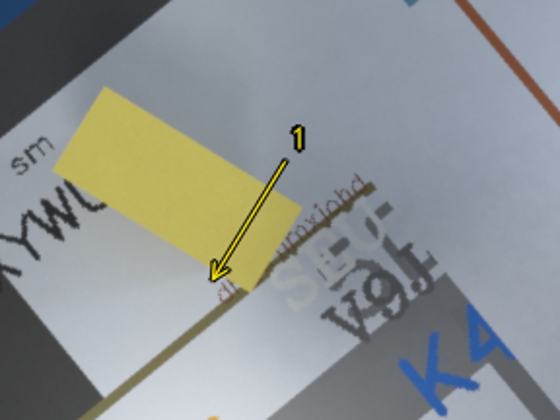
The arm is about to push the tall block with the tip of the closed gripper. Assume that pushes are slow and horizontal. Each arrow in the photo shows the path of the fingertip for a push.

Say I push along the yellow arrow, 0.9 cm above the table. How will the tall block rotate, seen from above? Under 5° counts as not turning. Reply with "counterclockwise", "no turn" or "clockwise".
clockwise
